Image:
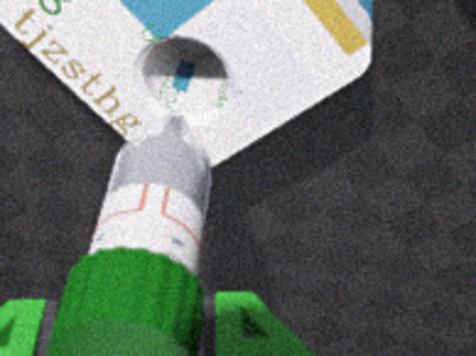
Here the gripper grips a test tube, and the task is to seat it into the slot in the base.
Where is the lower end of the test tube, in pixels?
(175, 120)

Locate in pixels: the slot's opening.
(183, 82)

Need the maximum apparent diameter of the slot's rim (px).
89 px

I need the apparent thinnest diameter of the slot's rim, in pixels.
73 px

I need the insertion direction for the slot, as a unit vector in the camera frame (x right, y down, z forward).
[0.12, -0.74, 0.67]

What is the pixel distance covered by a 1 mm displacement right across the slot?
5.6

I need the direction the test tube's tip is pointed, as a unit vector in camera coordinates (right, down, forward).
[0.07, -0.75, 0.65]

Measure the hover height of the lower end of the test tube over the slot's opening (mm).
12 mm

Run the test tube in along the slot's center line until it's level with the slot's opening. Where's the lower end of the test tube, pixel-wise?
(187, 81)

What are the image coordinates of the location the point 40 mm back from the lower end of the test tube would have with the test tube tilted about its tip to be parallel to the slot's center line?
(119, 293)

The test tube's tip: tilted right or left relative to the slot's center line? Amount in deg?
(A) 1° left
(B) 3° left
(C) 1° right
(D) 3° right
B

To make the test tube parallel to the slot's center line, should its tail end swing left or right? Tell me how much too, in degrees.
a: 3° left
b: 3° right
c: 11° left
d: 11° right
a

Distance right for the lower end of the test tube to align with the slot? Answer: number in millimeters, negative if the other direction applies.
-1

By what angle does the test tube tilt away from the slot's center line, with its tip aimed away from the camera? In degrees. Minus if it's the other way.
0
